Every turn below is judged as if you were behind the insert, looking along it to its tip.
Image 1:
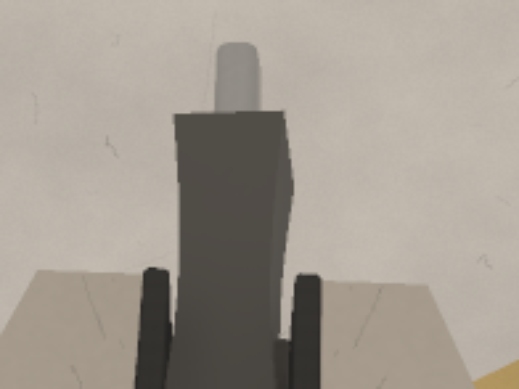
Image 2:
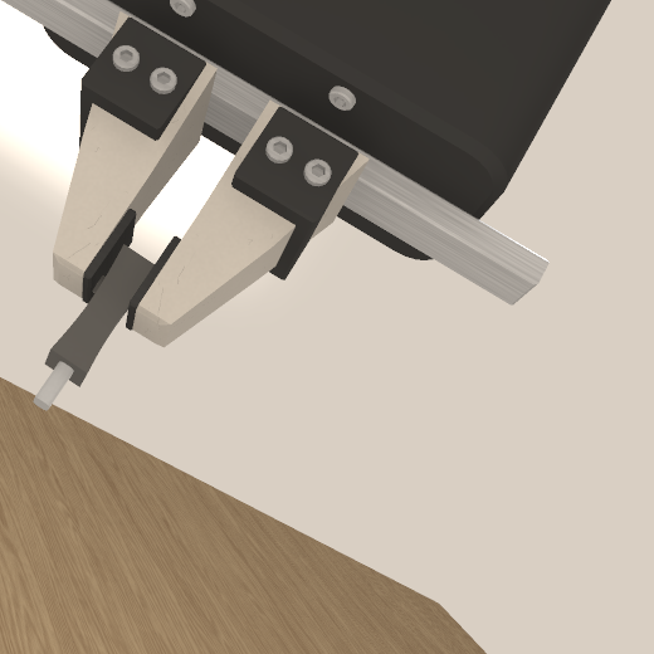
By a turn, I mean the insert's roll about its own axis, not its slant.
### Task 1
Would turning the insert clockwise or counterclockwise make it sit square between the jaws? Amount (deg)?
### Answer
Clockwise, 6.4 deg

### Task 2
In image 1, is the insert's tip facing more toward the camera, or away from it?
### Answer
Away
